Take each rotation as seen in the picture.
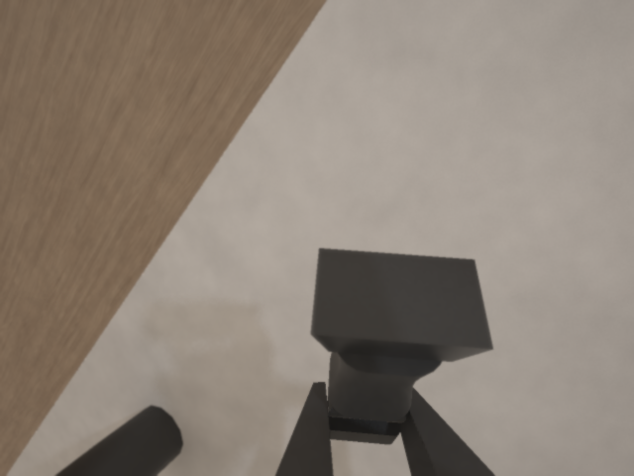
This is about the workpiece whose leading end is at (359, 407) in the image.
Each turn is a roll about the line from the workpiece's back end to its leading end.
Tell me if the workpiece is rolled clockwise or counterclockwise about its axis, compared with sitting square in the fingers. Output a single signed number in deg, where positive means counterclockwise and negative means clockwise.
-5
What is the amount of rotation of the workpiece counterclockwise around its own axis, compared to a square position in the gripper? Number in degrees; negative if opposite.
-5
